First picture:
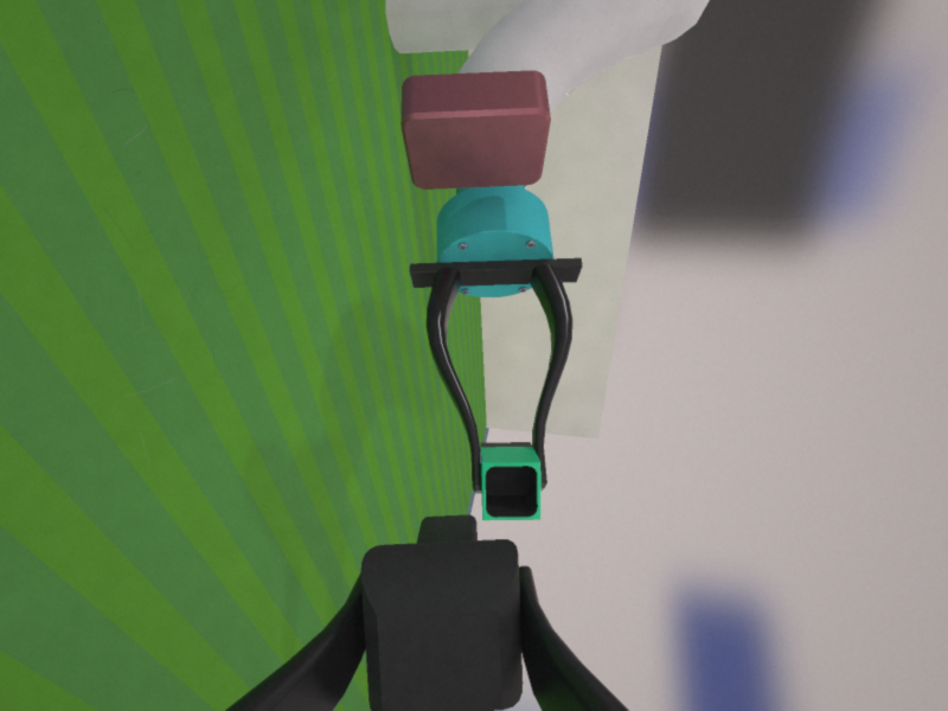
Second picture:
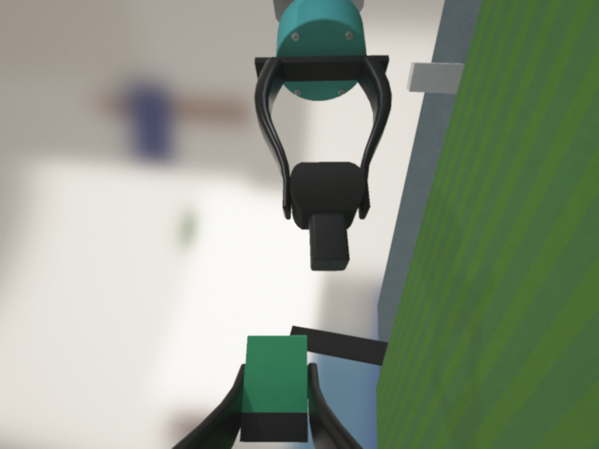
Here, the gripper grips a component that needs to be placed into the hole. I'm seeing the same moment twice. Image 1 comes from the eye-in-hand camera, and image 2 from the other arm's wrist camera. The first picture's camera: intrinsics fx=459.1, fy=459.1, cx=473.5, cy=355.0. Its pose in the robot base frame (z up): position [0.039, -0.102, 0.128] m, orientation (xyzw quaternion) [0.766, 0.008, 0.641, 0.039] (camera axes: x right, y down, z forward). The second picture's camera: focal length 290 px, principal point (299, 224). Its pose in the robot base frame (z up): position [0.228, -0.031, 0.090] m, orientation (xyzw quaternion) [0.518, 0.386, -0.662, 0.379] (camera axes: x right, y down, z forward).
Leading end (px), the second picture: (329, 266)
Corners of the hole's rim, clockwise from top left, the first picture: (485, 466), (537, 465), (537, 516), (485, 517)
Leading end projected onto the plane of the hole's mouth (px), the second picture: (332, 337)
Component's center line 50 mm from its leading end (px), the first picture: (441, 645)
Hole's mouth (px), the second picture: (279, 337)
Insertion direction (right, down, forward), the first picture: [0.00, -0.05, 1.00]
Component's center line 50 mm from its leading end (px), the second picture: (324, 182)
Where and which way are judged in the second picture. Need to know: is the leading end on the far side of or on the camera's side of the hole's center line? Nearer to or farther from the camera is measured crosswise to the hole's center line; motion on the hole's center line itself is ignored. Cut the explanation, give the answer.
Far side
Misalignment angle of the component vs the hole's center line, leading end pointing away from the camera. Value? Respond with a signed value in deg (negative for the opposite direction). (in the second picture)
-1
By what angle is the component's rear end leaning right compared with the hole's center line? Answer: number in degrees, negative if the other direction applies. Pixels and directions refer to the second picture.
-1
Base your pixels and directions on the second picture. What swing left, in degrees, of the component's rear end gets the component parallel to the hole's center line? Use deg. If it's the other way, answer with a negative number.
-1
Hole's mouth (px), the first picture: (511, 491)
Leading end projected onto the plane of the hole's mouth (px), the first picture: (454, 504)
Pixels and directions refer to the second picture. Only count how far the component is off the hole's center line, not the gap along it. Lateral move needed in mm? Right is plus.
-23.5 mm
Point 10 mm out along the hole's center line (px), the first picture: (513, 500)
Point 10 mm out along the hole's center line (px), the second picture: (280, 313)
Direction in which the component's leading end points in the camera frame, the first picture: [-0.02, -0.07, 1.00]
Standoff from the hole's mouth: 33.3 mm
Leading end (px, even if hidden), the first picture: (449, 541)
